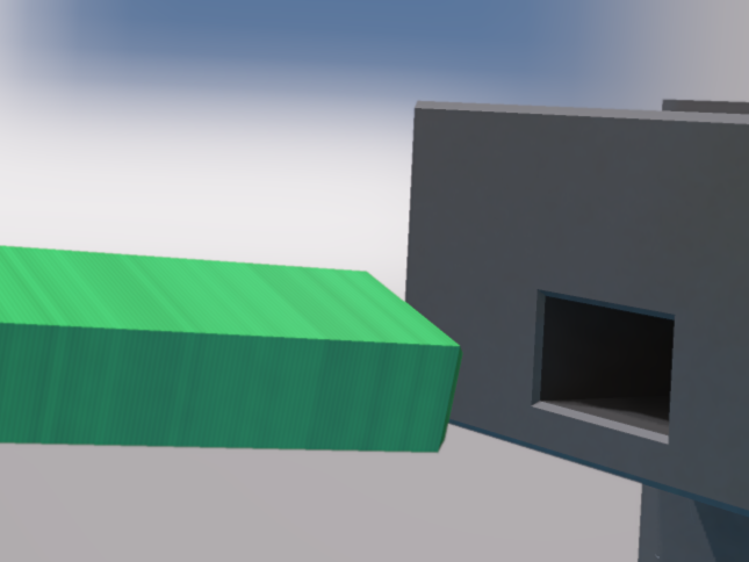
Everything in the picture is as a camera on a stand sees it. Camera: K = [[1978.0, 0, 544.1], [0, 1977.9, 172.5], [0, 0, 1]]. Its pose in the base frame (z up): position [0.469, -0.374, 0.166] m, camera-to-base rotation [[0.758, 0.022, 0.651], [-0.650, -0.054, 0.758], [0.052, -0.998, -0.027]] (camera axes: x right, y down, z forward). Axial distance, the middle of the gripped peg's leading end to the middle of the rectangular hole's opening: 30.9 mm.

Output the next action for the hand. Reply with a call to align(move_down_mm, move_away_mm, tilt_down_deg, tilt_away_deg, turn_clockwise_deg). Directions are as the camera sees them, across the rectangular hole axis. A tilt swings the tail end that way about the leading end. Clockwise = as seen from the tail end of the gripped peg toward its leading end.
align(1.2, 5.0, 4, -4, -12)
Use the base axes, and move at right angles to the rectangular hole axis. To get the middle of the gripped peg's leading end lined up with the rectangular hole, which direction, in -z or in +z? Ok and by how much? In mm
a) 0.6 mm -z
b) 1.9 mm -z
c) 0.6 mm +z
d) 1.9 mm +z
b
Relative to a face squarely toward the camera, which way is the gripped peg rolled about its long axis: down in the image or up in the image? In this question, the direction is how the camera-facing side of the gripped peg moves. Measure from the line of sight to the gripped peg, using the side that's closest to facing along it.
Down
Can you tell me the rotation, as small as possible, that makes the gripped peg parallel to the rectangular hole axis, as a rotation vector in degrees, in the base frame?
[0, -3, 4]
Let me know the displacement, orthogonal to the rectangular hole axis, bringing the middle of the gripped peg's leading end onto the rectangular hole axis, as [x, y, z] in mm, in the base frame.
[0.6, 4.7, -1.9]
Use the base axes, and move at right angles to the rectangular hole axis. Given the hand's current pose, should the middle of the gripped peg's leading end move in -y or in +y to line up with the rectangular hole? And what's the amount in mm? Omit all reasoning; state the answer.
4.7 mm +y
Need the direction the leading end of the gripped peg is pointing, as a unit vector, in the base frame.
[0.98, -0.20, -0.06]
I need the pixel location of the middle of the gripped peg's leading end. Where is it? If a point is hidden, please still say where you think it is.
(409, 358)
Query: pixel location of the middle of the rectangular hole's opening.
(599, 362)
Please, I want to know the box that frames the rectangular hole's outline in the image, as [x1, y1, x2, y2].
[534, 295, 670, 436]
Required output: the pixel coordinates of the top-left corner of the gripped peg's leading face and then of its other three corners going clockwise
(377, 283), (463, 353), (445, 439), (362, 362)
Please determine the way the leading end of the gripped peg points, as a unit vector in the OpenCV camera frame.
[0.87, 0.09, 0.49]
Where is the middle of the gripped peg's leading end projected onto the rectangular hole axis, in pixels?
(389, 368)
